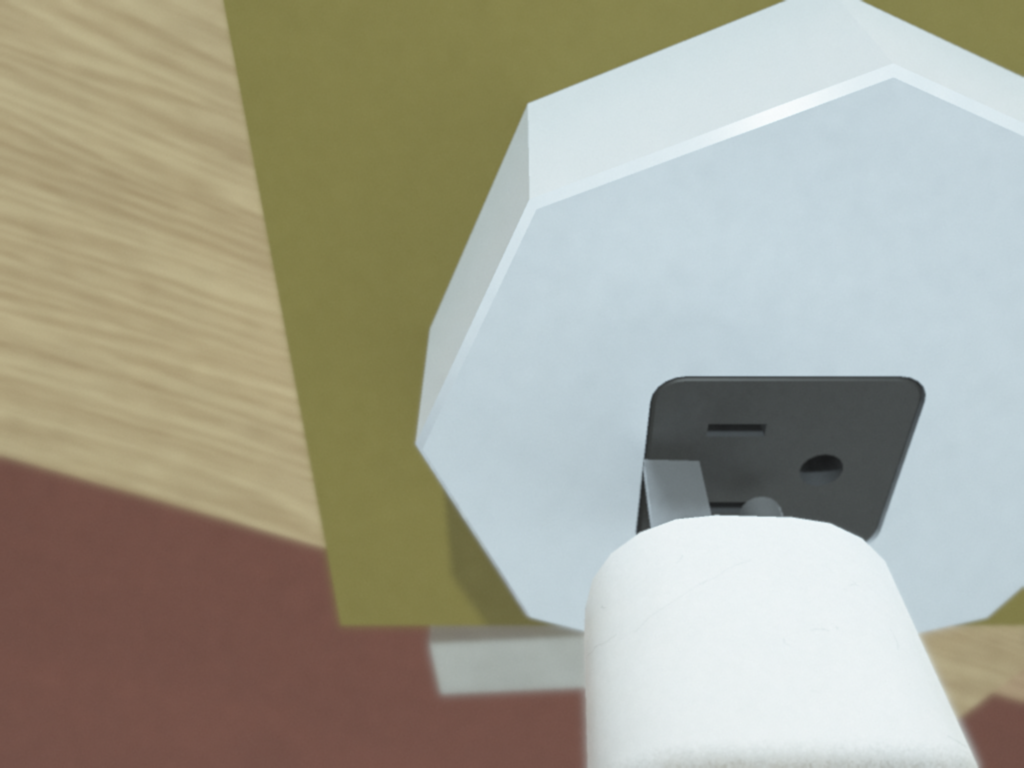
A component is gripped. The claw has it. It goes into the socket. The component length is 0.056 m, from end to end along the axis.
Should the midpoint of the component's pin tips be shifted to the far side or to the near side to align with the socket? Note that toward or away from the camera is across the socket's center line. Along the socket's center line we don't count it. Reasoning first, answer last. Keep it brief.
Tip at (709, 509), socket at (771, 470)
Gap along the axis ≈ 2.9 mm
Pushed straight in, it lands at (705, 491)
Its miss has a component of 6.6 px to the far side
Scale that way ≈ 5.86 px/mm
Offset = 6.6 / 5.86 = 1.1 mm
So: Near side

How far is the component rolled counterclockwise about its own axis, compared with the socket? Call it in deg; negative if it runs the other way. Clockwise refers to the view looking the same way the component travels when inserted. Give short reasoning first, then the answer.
Across its tip, its midline runs from (640, 507) to (779, 511)
Matched to the socket, that would run from (640, 507) to (779, 511)
So it's rolled about 0°
So: 0

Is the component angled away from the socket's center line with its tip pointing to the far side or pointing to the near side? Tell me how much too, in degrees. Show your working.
If it were straight, the component would be seen about 47° from end-on
It's seen about 37° from end-on
Its back end leans 47 - 37 = 10° to the near side, so its tip points to the far side
So: 10 deg to the far side

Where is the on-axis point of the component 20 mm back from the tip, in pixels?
(736, 628)

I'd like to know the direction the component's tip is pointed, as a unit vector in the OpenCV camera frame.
[0.04, -0.49, 0.87]

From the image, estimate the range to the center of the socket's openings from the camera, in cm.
11.8 cm

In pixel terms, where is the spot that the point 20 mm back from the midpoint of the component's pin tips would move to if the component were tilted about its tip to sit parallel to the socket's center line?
(740, 650)

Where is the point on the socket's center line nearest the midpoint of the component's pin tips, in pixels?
(777, 487)
